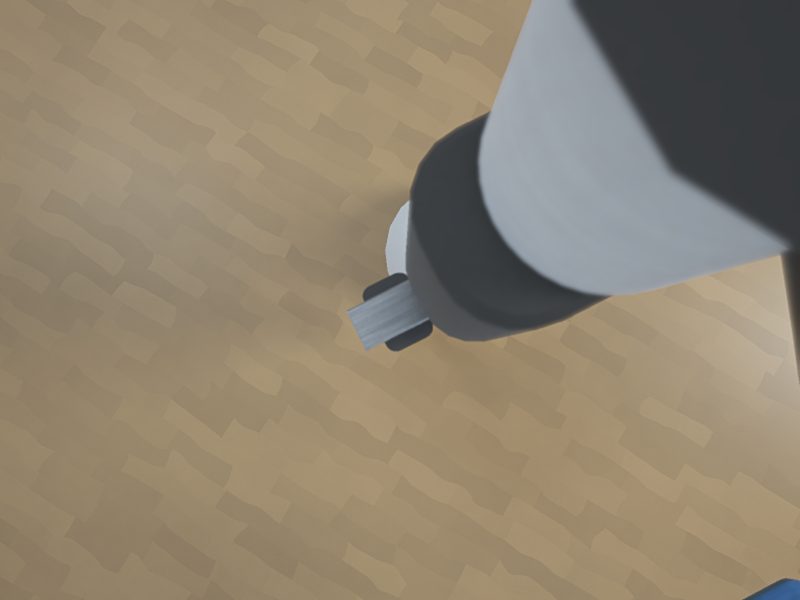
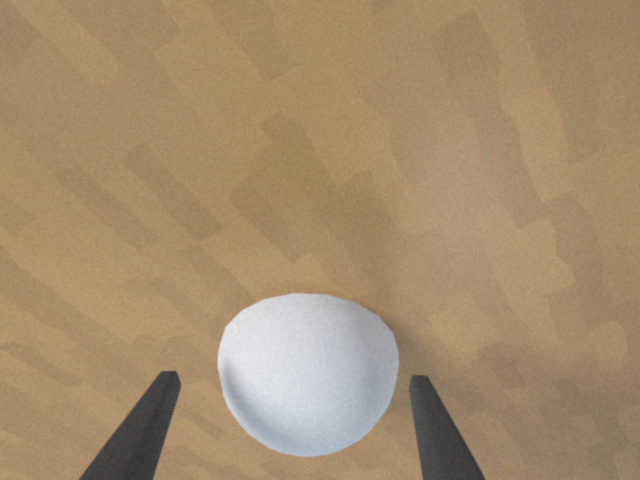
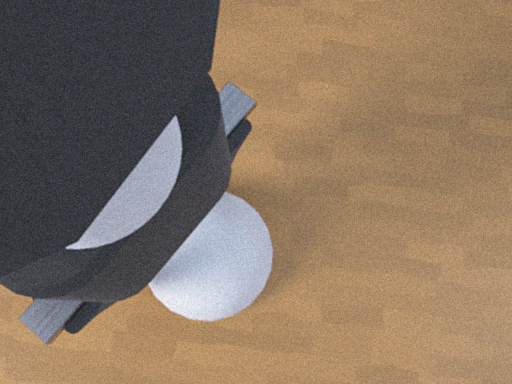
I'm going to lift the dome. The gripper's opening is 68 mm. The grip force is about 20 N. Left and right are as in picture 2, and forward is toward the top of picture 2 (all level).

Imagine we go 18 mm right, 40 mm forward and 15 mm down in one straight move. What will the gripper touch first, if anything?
Nothing
